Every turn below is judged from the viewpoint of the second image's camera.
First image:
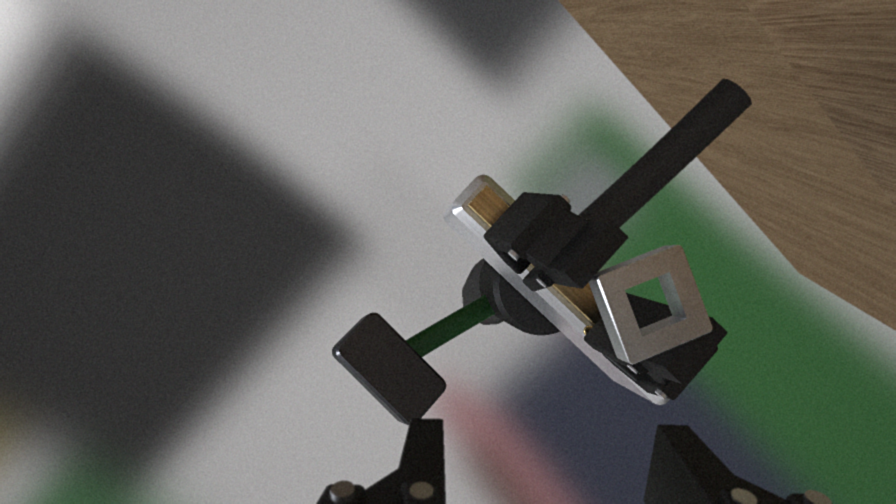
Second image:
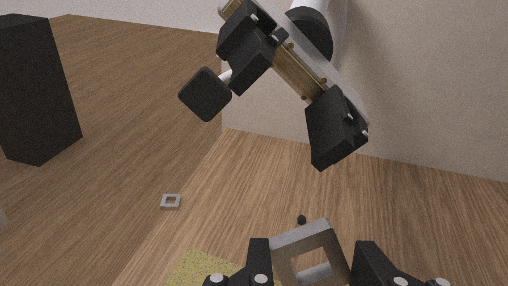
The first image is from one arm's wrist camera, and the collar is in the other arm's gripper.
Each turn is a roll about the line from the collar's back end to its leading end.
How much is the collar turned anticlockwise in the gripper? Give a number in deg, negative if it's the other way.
26
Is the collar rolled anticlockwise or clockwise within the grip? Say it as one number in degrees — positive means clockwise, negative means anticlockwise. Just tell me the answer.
-26
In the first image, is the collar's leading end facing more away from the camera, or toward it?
toward
